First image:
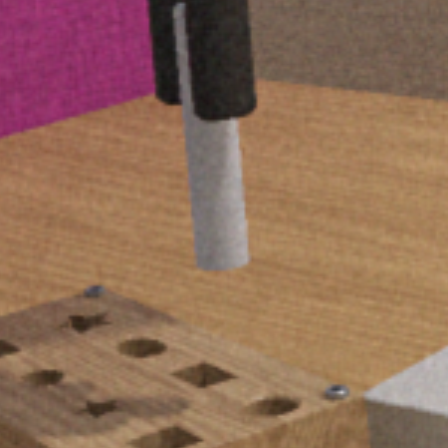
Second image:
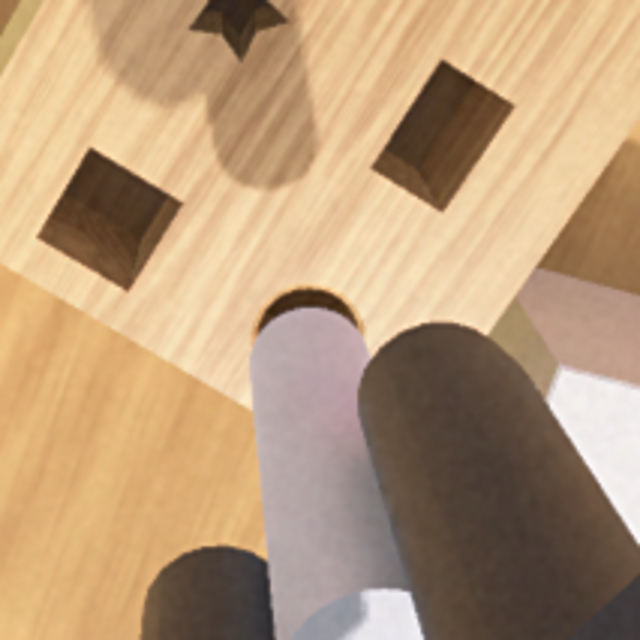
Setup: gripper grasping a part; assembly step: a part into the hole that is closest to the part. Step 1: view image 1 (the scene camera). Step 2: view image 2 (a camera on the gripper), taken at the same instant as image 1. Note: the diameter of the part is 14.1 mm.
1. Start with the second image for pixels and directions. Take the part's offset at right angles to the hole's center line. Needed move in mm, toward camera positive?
-9.6 mm

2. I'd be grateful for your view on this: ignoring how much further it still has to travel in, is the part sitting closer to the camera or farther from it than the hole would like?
closer
